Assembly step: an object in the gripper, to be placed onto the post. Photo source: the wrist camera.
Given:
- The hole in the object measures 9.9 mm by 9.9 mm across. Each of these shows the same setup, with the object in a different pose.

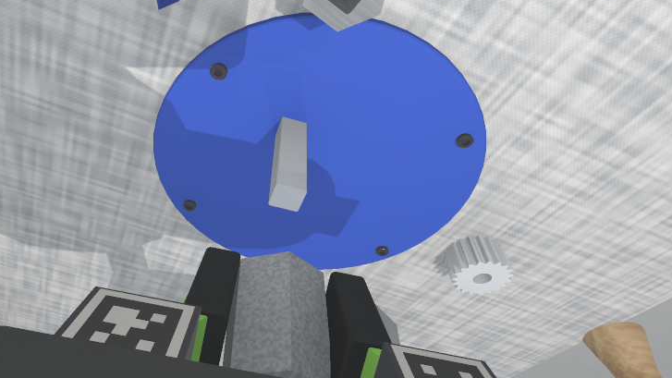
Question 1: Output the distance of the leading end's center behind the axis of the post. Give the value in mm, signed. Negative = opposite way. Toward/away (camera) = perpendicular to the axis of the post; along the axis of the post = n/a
-3.7
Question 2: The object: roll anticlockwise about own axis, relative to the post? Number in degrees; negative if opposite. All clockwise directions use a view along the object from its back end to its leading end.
1
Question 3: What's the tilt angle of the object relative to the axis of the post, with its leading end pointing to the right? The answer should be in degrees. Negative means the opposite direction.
-3
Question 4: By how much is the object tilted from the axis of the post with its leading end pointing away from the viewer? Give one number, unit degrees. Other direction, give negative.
-1
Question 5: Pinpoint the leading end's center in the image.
[276, 278]
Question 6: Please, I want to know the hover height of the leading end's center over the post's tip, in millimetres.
29.8

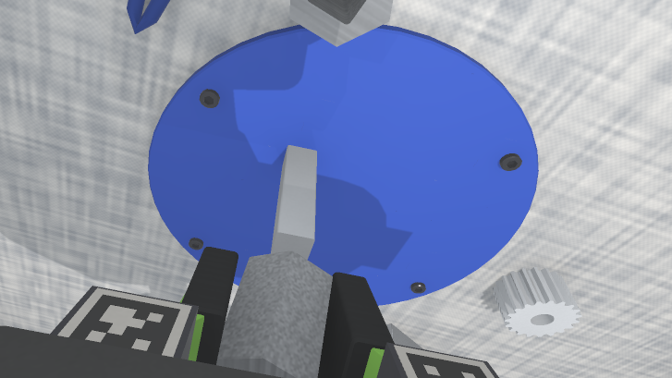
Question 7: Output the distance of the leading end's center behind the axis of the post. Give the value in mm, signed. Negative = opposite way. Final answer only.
1.8
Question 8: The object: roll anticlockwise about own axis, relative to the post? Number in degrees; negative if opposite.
8
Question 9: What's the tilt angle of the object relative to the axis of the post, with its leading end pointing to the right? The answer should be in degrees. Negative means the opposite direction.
8
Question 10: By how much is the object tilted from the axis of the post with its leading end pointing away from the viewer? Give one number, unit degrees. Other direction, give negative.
3
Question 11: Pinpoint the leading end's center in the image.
[288, 280]
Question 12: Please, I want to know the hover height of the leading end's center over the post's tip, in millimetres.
8.3

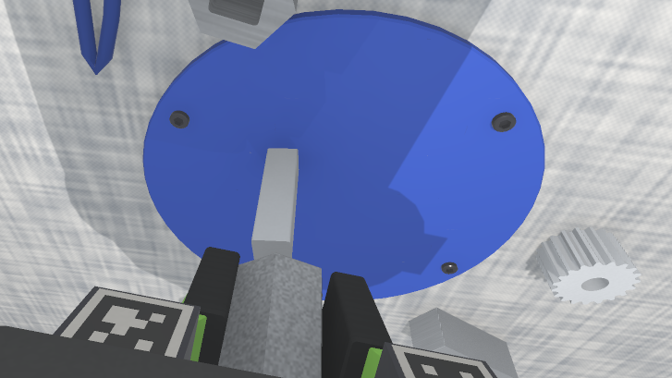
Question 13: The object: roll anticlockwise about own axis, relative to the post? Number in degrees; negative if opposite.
2
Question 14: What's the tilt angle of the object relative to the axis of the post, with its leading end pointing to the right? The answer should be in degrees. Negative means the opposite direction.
0
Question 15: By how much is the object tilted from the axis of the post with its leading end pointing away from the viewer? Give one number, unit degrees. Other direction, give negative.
-2
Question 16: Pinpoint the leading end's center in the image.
[280, 279]
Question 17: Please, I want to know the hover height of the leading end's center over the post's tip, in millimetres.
7.0

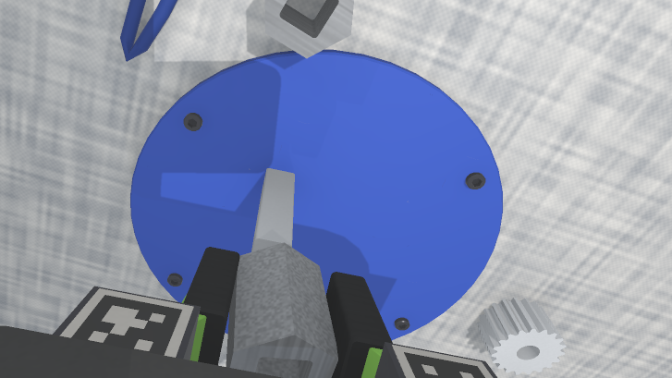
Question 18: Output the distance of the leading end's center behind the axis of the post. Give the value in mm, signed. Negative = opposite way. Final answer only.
0.3
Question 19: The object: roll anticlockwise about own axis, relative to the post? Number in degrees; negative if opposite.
0
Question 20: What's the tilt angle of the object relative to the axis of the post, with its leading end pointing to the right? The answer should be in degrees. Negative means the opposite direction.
-7
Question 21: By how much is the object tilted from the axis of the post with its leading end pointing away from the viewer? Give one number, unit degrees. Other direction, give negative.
1
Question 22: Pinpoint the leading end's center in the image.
[274, 278]
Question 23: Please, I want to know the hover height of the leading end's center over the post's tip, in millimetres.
7.2

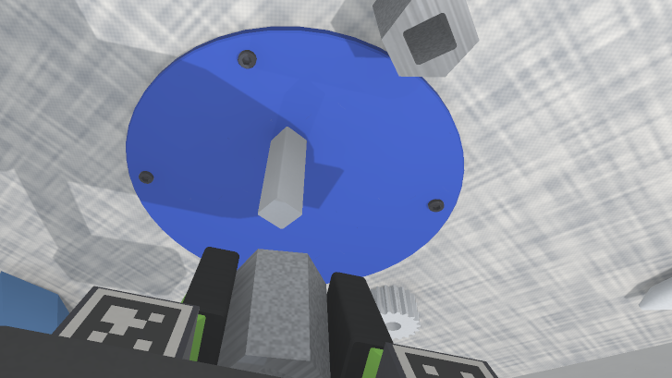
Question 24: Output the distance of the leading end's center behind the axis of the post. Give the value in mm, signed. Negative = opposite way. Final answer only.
-3.1
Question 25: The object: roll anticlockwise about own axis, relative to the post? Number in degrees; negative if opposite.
5
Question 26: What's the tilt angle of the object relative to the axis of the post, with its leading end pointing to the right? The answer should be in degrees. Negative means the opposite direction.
-2
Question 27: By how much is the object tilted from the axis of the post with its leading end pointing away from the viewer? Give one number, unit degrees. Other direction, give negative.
6
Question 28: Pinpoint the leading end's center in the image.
[279, 278]
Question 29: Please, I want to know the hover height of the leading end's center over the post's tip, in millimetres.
23.0

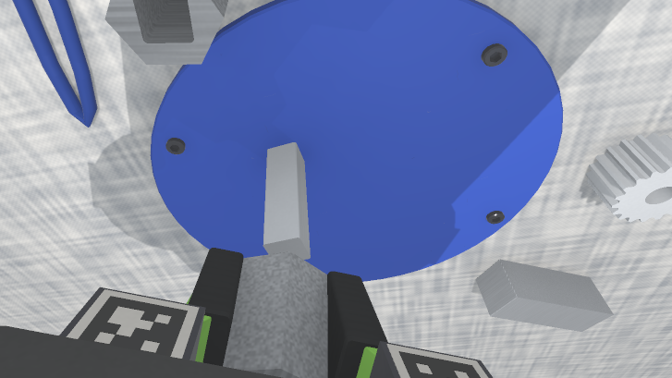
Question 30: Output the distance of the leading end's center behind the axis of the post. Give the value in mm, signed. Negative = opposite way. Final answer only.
0.6
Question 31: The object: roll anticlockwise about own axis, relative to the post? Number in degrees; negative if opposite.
-30
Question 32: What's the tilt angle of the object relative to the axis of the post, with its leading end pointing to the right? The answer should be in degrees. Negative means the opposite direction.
5
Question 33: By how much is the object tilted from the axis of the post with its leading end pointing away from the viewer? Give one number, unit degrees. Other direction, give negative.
4
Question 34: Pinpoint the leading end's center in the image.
[281, 279]
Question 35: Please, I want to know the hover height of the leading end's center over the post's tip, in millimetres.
7.1

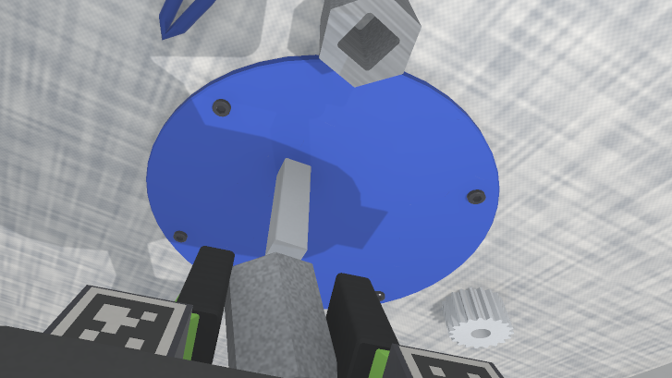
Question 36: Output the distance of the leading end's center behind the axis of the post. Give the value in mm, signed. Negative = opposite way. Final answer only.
-10.1
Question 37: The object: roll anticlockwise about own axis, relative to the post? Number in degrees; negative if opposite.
9
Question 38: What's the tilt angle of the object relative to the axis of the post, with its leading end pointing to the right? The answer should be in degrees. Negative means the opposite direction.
-15
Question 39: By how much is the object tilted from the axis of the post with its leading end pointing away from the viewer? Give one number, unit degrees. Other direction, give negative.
-6
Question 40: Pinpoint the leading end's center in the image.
[267, 277]
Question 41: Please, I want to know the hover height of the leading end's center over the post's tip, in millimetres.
14.7

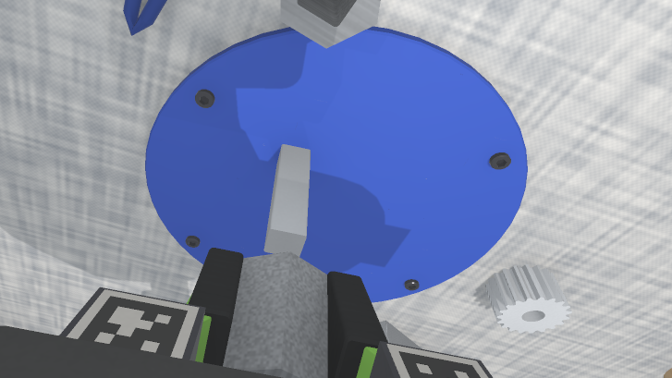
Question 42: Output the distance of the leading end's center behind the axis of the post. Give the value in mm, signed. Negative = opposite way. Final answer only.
0.0
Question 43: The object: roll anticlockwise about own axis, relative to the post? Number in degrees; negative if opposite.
0
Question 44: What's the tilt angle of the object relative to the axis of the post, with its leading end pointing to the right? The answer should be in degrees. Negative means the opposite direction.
0
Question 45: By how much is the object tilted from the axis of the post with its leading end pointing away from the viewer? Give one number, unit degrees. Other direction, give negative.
0
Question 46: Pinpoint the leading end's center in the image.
[281, 279]
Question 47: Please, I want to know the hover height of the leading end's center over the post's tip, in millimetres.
10.2
